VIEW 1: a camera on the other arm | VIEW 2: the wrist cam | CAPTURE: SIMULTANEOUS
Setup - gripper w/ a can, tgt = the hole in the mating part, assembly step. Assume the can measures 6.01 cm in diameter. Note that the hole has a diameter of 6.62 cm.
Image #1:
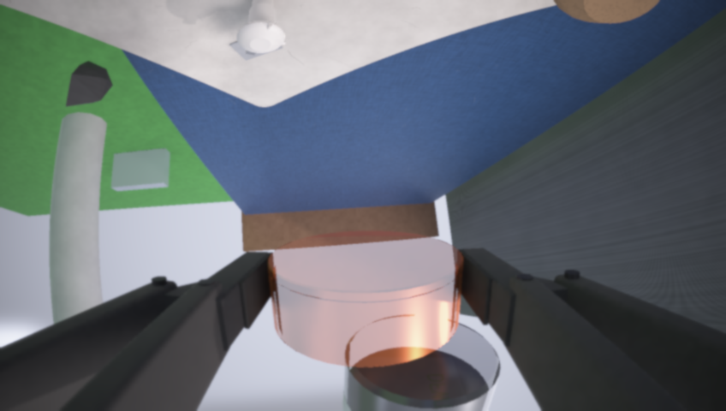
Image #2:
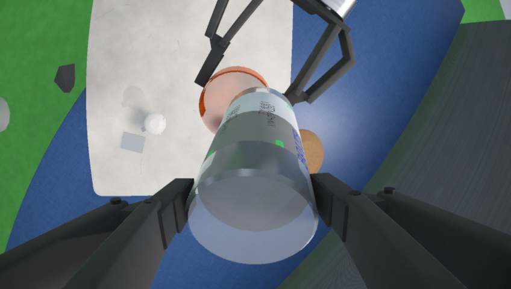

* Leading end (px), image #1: (424, 350)
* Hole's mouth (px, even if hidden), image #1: (366, 315)
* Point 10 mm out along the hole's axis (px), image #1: (366, 337)
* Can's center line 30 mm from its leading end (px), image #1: (414, 405)
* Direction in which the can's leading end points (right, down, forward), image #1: [0.05, -0.97, -0.22]
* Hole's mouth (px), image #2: (236, 107)
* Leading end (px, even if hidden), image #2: (260, 119)
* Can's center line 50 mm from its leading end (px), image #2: (258, 145)
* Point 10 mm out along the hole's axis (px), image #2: (235, 111)
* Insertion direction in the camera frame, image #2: [-0.03, -0.46, 0.89]
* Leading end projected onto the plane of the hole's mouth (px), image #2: (259, 113)
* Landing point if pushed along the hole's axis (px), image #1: (426, 321)

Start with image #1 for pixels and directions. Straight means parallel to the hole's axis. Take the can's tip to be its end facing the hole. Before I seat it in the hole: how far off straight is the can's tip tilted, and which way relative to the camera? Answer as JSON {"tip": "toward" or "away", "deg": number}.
{"tip": "toward", "deg": 3}

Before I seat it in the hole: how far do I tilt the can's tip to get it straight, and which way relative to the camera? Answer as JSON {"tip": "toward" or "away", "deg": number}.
{"tip": "away", "deg": 3}

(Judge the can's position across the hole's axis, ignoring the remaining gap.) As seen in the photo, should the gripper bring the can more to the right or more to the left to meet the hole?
It should bring it more to the left.

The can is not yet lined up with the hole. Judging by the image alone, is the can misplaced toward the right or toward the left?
Toward the right

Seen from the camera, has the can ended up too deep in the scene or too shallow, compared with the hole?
Too shallow

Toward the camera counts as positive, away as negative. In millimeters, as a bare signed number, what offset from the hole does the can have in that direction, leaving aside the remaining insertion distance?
4.6

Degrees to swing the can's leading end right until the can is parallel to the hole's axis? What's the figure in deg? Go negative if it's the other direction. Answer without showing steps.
-4

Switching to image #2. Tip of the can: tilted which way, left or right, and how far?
5° to the right

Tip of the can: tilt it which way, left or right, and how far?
5° to the left
